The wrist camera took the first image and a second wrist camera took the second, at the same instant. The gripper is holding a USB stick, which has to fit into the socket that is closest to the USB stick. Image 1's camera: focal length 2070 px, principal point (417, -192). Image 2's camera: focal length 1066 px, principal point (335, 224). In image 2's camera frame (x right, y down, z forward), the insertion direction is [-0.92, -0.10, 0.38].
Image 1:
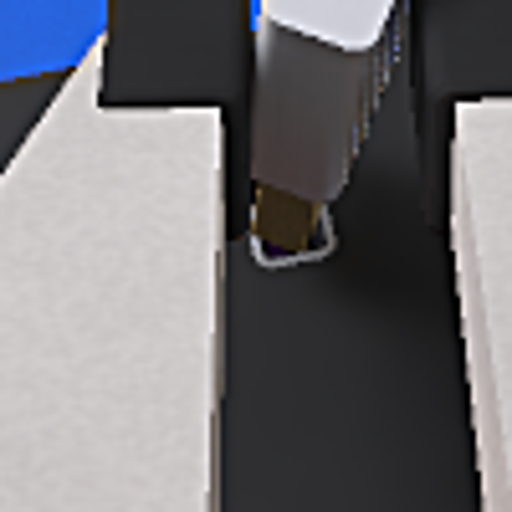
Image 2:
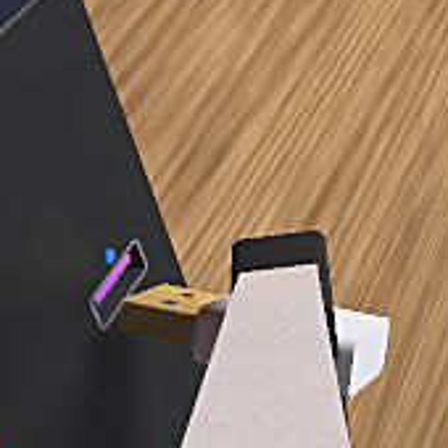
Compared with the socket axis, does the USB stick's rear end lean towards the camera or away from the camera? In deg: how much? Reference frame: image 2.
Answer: 4° away
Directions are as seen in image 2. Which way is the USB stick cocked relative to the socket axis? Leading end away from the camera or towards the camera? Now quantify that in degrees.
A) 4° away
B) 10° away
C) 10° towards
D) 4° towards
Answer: D
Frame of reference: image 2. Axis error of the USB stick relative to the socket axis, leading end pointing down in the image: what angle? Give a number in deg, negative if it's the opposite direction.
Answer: -4
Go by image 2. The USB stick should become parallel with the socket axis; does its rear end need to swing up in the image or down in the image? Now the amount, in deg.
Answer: 4° up
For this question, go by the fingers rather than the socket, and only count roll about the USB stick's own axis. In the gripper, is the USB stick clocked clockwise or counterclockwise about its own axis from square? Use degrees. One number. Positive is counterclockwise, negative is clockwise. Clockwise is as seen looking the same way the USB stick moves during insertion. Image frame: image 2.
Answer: -22
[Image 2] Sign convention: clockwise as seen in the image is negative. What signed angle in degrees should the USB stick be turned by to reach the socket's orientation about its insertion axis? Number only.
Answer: 34
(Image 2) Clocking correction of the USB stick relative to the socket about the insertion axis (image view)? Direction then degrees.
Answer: CCW 34 deg
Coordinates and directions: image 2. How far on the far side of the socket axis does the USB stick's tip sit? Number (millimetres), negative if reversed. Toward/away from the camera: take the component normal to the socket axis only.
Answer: -0.4
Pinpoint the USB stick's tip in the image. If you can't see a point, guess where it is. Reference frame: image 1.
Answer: (304, 181)
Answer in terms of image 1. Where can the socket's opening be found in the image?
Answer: (280, 182)
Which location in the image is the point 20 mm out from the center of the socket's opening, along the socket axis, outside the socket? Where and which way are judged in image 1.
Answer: (277, 64)
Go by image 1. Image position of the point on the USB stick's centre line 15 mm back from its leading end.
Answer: (323, 87)
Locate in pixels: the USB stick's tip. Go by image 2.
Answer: (141, 306)
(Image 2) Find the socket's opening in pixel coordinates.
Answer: (119, 283)
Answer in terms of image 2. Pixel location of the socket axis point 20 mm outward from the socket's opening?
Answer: (243, 301)
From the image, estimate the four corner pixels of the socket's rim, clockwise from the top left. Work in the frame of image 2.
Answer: (135, 241), (145, 267), (103, 327), (91, 301)
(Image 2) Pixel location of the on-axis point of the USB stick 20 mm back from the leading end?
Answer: (270, 334)
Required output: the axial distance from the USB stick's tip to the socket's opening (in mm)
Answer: 4.5
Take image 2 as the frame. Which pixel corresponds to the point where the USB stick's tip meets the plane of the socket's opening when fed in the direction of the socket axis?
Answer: (114, 302)
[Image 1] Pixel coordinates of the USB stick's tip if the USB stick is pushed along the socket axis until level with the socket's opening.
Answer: (304, 205)
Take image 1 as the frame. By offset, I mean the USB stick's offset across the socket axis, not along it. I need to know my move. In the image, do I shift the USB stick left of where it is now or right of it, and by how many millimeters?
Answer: Left of it, 1.9 mm
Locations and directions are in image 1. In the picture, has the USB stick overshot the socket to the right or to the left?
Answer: It has overshot to the right.
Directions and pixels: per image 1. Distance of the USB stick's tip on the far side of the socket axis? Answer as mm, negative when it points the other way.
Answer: -2.0
